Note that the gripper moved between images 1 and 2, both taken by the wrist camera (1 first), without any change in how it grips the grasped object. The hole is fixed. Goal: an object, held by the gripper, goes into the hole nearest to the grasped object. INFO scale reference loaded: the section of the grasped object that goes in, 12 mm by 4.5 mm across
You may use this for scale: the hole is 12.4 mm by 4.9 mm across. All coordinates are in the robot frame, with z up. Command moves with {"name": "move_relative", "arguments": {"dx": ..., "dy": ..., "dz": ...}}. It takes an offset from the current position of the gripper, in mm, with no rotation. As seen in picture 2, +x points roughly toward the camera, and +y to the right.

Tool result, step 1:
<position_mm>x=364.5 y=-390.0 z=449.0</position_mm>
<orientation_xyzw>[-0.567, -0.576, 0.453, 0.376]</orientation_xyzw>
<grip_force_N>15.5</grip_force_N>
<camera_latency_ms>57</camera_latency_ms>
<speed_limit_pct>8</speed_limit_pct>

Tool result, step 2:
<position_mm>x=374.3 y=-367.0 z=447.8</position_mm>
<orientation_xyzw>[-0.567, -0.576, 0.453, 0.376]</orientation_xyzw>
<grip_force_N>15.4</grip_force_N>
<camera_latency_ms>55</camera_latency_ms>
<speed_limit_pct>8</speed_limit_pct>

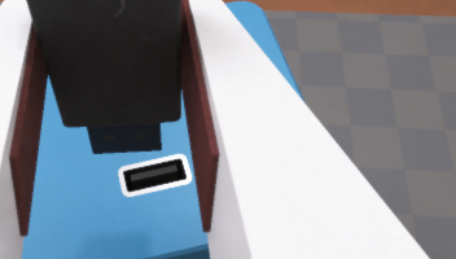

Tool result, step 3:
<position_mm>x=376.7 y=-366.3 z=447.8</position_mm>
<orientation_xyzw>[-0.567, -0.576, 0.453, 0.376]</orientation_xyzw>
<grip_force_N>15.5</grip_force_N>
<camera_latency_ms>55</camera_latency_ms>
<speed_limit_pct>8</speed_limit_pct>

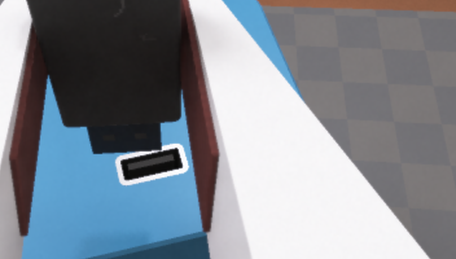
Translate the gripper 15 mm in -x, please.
{"name": "move_relative", "arguments": {"dx": -15.0, "dy": 0.0, "dz": 0.0}}

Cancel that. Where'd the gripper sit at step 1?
x=364.5 y=-390.0 z=449.0

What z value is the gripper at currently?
447.8 mm

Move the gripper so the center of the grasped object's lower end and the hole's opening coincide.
{"name": "move_relative", "arguments": {"dx": -6.0, "dy": 3.3, "dz": -20.5}}
